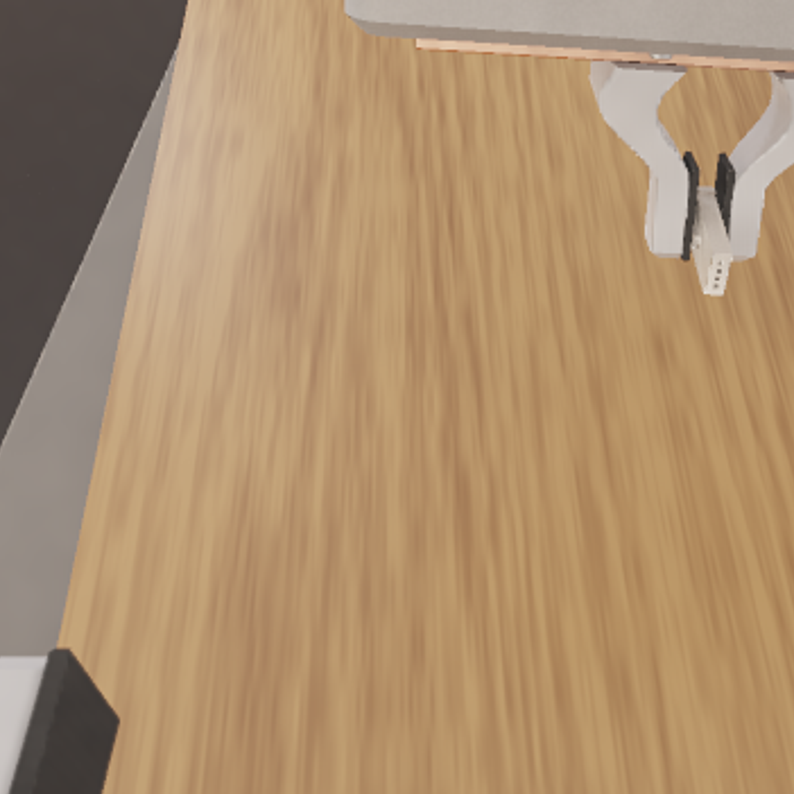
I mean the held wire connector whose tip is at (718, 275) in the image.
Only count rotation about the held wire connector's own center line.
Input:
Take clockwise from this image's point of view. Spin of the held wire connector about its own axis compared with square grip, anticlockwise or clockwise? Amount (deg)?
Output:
3° clockwise

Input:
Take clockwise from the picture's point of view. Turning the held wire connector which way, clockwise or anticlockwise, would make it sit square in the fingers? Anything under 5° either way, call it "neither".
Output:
neither
